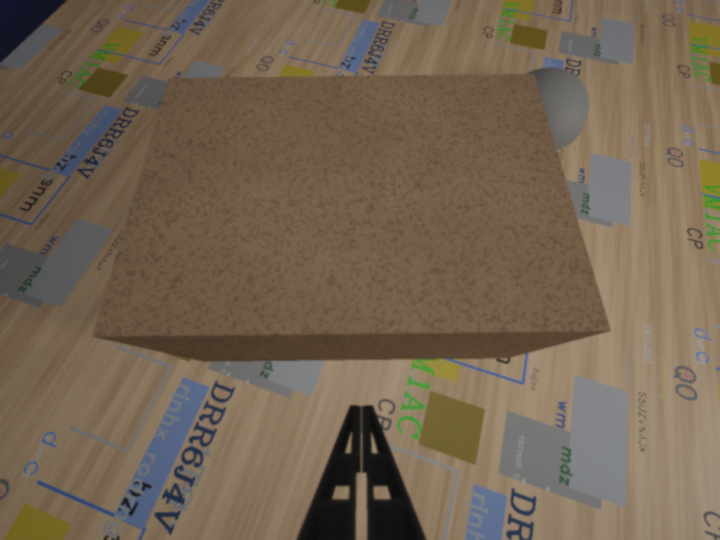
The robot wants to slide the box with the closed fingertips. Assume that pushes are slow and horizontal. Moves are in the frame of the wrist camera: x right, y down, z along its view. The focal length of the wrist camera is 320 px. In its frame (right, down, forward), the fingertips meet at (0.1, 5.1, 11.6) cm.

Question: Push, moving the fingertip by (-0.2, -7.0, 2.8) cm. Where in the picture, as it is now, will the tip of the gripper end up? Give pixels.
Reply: (356, 228)

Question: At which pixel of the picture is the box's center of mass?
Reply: (353, 231)

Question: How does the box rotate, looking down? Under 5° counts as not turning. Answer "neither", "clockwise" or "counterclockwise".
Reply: neither

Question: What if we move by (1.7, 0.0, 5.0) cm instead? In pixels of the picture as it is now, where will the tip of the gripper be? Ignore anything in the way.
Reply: (393, 369)

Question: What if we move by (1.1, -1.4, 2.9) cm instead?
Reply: (386, 352)

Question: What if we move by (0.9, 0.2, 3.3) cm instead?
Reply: (379, 386)

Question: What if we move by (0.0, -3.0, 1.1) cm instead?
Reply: (361, 325)

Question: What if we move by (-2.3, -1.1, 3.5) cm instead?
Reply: (311, 356)
